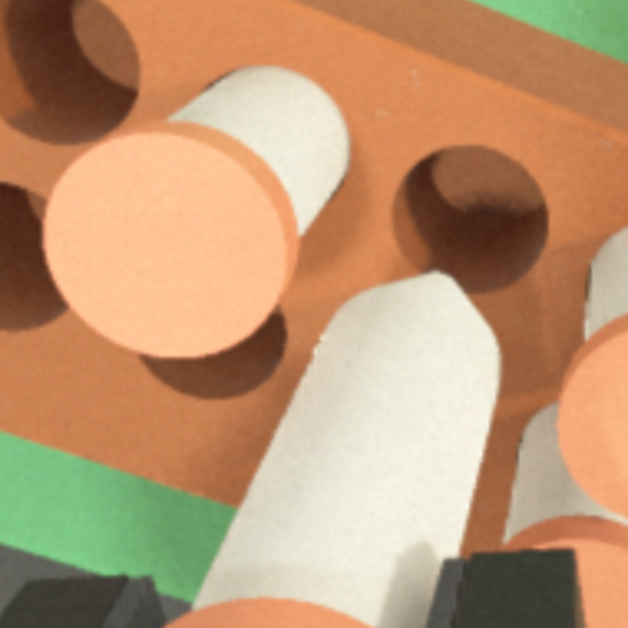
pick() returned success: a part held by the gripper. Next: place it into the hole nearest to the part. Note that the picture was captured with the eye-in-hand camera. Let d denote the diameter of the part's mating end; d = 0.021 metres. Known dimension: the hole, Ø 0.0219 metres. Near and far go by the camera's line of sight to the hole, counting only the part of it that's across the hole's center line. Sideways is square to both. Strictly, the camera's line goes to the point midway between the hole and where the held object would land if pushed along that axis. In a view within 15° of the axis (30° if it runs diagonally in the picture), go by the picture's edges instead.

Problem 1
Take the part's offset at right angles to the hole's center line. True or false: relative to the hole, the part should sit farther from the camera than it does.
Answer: False

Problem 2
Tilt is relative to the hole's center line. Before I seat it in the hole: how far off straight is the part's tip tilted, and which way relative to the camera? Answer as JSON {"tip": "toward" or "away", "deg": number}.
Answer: {"tip": "toward", "deg": 8}

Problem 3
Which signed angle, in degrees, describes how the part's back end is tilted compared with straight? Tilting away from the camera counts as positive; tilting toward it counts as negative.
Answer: +8°

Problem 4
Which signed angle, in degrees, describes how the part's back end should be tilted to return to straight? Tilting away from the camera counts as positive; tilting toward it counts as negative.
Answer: -8°

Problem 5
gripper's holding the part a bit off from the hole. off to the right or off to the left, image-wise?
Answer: to the left
